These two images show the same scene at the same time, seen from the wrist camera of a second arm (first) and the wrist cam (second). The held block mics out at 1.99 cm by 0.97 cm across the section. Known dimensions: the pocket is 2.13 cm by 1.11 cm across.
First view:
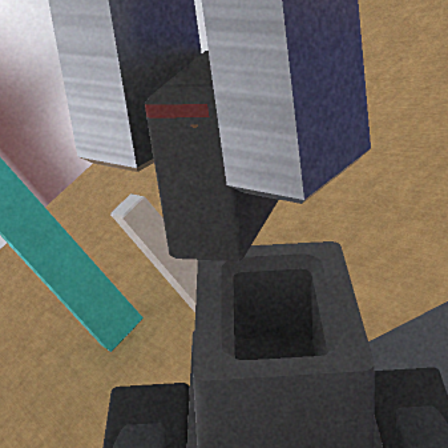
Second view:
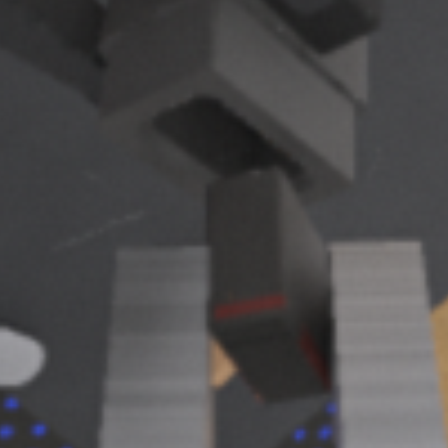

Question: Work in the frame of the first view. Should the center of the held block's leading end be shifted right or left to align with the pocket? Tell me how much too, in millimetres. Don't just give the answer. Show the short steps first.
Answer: Leading end at [231, 224], pocket at [276, 301]
Gap along the axis ≈ 9.7 mm
Pushed straight in, it lands at [234, 291]
Its miss has a component of 41.2 px left
Scale that way ≈ 7.65 px/mm
Offset = 41.2 / 7.65 = 5.4 mm
Final answer: 5.4 mm right
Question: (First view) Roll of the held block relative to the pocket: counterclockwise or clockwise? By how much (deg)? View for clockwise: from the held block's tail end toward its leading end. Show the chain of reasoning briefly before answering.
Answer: Across its leading end, its midline runs from [202, 223] to [261, 225]
Matched to the pocket, that would run from [200, 228] to [263, 219]
So it's rolled about 20° clockwise
Final answer: 20° clockwise
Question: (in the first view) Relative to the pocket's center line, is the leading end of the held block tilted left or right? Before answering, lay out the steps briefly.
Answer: Leading end at [231, 224]
20 mm back along its center line: [211, 76]
If it were straight, that would be at [225, 75]
The difference has a component of 14.1 px left
At about 8.16 px/mm, that's 14.1 / 8.16 = 1.7 mm
Its tail end leans asin(1.7 / 20) = 5° that way, so its leading end points right
Final answer: right
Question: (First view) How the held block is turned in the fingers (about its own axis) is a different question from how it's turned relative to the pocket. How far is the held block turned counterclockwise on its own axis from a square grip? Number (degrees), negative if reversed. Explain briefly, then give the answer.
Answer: Across its leading end, its midline runs from [202, 223] to [261, 225]
Square in the fingers, that would run from [207, 218] to [257, 229]
So it's rolled about 18° counterclockwise
Final answer: 18
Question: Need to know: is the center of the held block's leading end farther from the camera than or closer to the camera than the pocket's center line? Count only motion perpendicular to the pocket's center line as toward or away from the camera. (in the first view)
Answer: farther
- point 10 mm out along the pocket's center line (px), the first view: [274, 231]
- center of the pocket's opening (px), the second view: [227, 156]
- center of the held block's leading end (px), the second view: [268, 215]
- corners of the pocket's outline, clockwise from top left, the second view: [142, 130], [206, 100], [308, 180], [246, 206]
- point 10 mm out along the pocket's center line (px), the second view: [221, 219]
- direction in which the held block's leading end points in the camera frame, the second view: [-0.02, -0.71, 0.70]
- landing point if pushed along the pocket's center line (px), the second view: [272, 154]
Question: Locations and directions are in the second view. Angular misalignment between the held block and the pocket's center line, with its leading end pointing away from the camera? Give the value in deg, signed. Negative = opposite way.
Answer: 3
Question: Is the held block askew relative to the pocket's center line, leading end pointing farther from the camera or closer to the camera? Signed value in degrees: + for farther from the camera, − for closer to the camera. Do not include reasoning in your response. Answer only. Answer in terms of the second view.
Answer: 3
